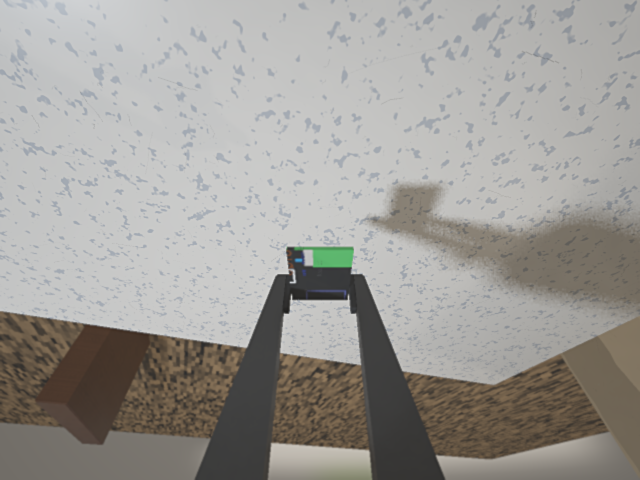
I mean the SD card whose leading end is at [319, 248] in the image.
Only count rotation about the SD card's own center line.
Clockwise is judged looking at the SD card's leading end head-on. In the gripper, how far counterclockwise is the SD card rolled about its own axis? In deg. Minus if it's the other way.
0

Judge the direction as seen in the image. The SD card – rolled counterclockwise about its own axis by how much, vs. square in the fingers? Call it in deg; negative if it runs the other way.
0

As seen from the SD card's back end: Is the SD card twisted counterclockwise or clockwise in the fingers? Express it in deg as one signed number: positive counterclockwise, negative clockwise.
0

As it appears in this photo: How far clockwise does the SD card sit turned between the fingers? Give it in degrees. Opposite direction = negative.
0
